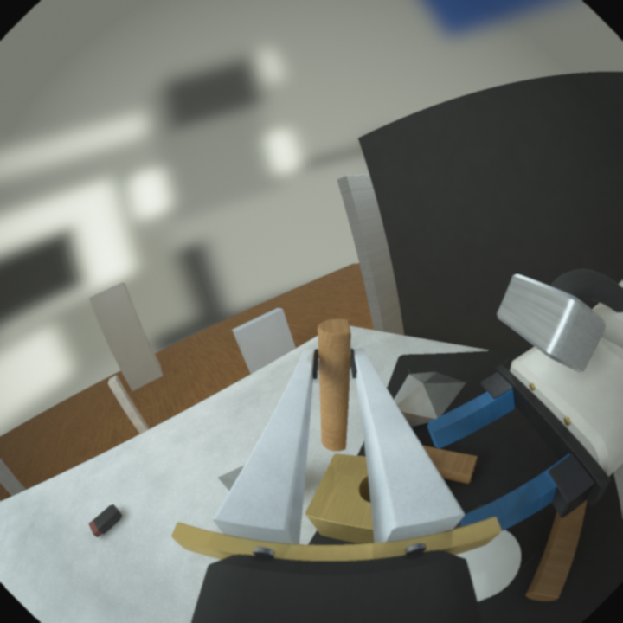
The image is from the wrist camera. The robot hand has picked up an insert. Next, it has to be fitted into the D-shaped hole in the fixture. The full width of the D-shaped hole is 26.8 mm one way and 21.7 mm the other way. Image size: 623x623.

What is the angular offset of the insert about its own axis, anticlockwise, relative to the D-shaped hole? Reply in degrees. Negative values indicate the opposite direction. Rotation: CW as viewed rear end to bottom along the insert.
21
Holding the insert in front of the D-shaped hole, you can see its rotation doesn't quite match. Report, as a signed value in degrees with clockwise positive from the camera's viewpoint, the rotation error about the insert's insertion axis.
-21 degrees
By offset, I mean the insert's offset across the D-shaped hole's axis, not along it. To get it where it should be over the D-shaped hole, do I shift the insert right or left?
right
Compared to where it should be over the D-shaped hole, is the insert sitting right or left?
left
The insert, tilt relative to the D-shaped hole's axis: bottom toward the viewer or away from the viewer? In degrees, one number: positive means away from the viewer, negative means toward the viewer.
2
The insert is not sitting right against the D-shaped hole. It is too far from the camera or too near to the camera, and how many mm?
Too far from the camera, by 40.4 mm.
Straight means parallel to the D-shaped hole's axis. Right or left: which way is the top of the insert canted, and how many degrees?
Right, 13 degrees
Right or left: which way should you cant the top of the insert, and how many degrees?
Left, 13 degrees
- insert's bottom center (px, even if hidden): (336, 440)
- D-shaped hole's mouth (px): (377, 487)
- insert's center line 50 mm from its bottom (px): (337, 388)
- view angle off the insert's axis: 42 degrees
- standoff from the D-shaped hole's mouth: 18.5 mm
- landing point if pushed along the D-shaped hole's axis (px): (341, 454)
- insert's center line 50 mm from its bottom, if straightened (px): (319, 390)
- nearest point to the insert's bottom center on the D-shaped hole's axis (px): (374, 473)
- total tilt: 13 degrees
